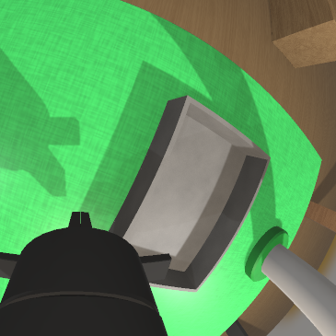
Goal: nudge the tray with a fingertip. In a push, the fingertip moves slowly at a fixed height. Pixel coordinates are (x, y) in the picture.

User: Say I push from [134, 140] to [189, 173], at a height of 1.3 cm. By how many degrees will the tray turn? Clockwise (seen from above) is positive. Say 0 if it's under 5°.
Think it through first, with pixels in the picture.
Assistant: In the picture, it goes mostly right.
The center of mass is at [188, 206].
The push's line passes above the center of mass.
Pushing right, above the center of mass, turns it clockwise.
Answer: 16
